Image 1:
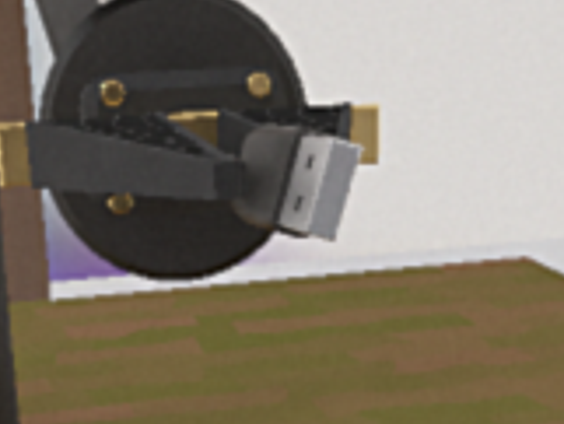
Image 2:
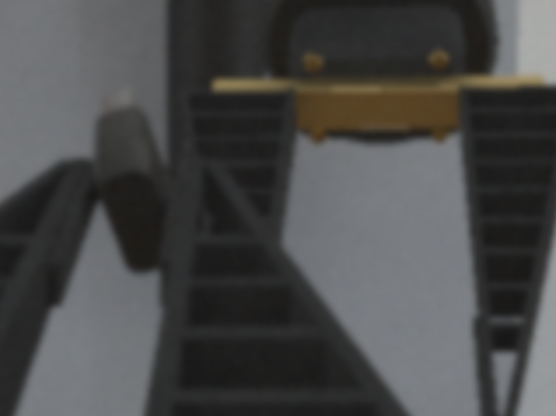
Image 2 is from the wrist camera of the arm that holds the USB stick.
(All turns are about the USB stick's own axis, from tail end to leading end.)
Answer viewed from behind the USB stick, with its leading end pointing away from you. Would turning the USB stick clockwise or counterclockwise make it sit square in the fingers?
clockwise
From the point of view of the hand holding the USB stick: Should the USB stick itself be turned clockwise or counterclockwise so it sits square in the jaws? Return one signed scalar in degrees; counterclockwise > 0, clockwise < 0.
-19
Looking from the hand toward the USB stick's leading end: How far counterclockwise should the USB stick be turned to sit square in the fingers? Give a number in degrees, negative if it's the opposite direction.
-19
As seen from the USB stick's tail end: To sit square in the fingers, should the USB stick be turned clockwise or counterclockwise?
clockwise
